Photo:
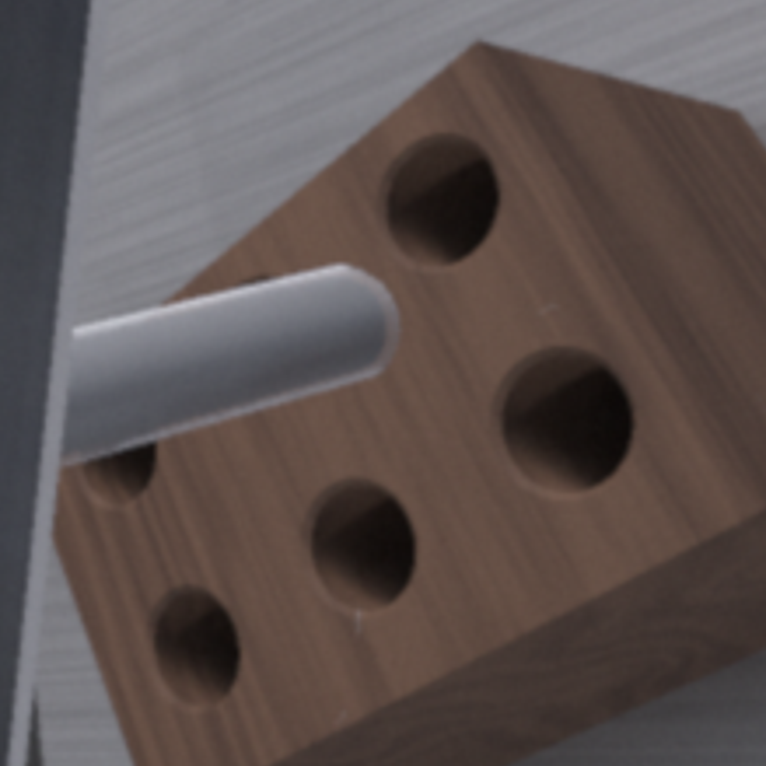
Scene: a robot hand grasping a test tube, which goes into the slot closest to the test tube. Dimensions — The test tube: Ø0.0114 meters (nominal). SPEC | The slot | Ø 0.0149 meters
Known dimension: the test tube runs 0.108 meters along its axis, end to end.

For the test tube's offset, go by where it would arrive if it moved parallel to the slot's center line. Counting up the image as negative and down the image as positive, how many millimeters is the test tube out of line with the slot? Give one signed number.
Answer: -7.9 mm
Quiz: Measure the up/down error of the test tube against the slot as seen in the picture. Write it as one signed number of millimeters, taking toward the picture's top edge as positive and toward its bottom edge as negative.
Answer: +7.9 mm
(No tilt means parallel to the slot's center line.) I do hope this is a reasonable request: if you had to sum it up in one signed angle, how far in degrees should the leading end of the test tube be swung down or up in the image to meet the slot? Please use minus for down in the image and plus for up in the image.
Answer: -15.6°
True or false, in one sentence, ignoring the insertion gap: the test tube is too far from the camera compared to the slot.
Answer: True, it is too far from the camera.
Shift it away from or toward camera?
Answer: Toward
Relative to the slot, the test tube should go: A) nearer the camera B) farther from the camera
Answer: A
